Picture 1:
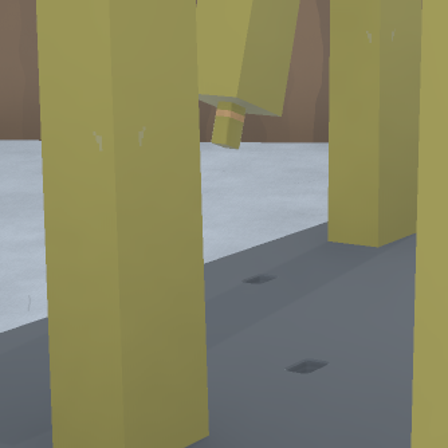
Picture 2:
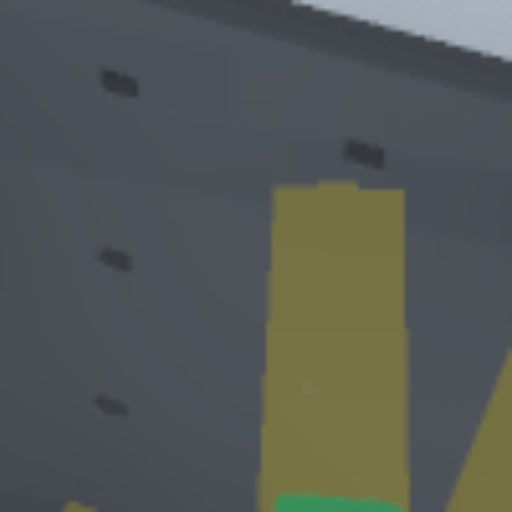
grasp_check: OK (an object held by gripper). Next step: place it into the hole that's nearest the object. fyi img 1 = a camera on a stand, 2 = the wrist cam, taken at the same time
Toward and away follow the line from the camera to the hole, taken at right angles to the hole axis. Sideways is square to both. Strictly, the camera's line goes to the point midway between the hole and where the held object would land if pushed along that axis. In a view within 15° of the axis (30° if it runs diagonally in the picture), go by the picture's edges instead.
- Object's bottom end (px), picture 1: x=225, y=146
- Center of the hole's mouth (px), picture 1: x=259, y=278
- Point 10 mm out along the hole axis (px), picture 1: x=258, y=205
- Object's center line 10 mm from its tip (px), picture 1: x=237, y=72
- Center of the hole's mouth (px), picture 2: x=363, y=155
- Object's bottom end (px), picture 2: x=337, y=190
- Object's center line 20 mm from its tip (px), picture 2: x=335, y=311
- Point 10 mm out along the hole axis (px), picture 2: x=335, y=200
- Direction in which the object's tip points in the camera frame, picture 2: [0.03, -0.69, 0.72]
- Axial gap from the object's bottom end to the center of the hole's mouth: 17.1 mm
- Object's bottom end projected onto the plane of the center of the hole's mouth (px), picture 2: x=386, y=110
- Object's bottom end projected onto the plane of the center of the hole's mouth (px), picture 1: x=227, y=270

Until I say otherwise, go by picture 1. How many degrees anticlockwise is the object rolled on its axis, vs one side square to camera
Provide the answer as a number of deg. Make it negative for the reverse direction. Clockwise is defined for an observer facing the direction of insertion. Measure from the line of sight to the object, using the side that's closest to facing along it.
-30

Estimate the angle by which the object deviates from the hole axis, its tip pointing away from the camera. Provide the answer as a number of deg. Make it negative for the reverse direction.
-15

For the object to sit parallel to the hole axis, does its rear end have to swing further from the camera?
No

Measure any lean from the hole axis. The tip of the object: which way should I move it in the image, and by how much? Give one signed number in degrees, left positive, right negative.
-10°

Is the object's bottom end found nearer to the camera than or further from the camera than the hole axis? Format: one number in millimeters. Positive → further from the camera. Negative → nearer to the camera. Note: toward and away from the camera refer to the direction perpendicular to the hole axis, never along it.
5.3

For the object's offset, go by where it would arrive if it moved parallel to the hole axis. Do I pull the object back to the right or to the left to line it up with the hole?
right

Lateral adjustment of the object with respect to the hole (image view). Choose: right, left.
Right

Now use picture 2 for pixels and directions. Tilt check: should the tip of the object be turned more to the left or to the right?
right

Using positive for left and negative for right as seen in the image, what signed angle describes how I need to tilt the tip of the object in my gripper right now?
-17°
